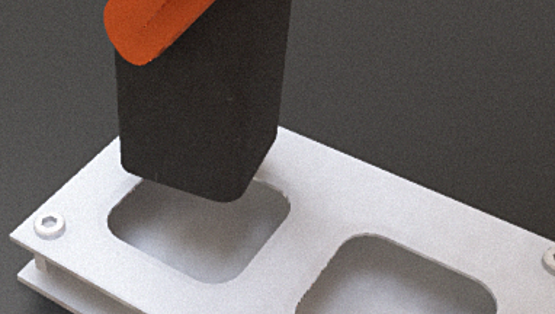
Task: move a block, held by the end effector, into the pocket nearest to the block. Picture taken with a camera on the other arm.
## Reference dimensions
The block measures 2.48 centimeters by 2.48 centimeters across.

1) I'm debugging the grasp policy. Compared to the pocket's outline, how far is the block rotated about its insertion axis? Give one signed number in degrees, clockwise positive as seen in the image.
-9°
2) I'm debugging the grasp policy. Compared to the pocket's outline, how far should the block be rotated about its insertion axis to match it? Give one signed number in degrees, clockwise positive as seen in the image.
9°
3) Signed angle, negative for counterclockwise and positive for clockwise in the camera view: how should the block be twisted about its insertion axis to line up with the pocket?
9°
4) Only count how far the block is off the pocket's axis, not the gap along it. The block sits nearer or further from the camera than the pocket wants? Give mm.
Further, 8.5 mm.
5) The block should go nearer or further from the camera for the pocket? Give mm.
Nearer, 8.5 mm.
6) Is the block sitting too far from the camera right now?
Yes
